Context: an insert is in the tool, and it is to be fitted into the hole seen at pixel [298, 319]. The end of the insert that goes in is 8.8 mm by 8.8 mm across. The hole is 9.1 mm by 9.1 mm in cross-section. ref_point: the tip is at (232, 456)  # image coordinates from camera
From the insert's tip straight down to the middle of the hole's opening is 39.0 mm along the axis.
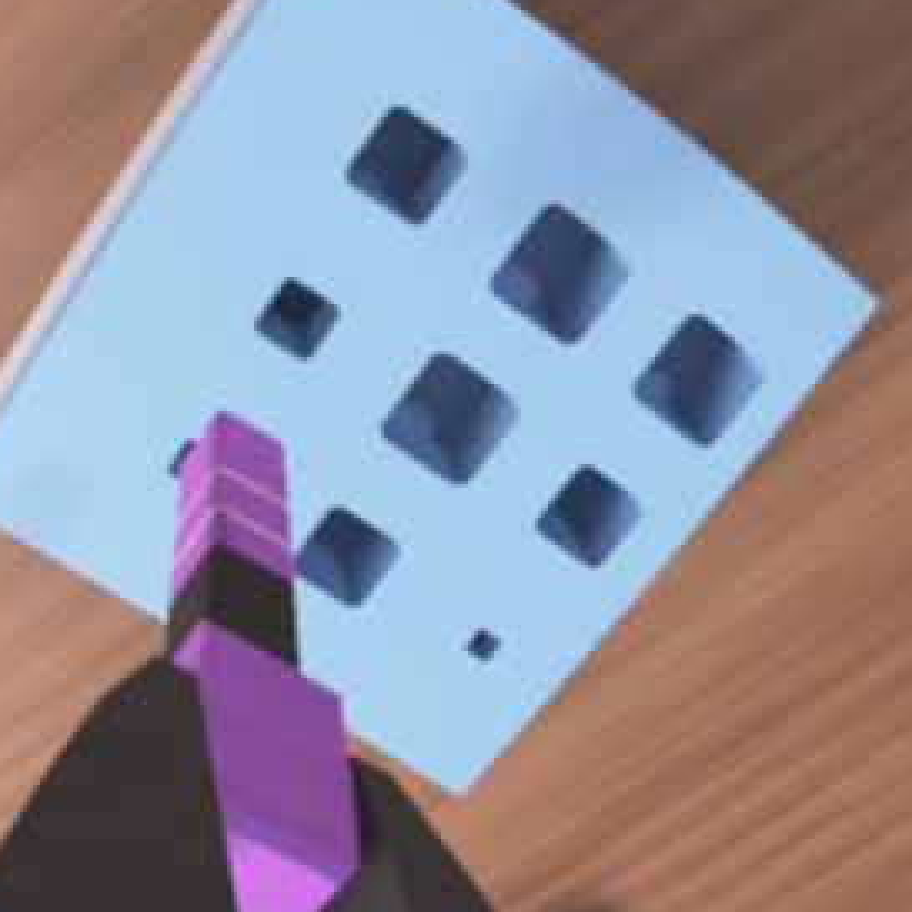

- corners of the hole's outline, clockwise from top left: (289, 273), (345, 310), (307, 364), (251, 328)
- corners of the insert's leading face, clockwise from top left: (219, 404), (288, 445), (245, 507), (177, 468)
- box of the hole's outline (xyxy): [251, 273, 345, 364]
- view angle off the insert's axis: 21.9 deg
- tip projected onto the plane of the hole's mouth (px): (235, 355)

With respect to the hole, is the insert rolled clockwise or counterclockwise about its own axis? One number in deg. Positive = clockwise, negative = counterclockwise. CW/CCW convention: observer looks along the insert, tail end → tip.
-1.3

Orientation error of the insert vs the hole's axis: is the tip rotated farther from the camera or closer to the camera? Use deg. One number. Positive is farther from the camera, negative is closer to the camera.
-1.3

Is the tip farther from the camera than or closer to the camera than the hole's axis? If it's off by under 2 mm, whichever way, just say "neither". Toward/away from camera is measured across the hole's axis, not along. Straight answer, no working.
farther

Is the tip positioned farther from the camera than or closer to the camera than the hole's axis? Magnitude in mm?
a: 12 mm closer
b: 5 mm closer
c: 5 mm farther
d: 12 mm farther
c

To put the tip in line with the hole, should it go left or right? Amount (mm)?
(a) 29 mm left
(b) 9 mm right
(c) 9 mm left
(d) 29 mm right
b
